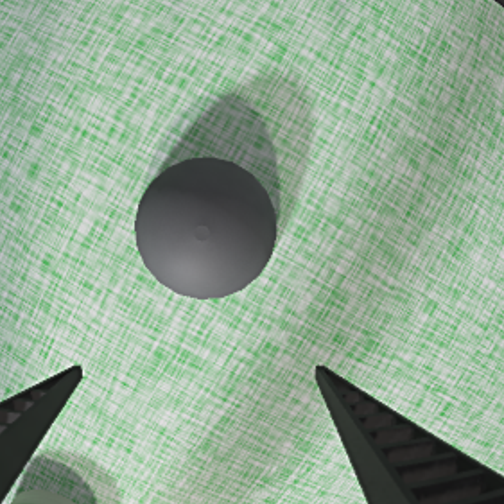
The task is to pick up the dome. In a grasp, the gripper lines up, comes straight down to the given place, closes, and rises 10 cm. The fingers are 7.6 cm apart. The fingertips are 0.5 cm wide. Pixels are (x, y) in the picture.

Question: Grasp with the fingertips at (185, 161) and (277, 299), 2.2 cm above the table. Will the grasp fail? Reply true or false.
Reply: true
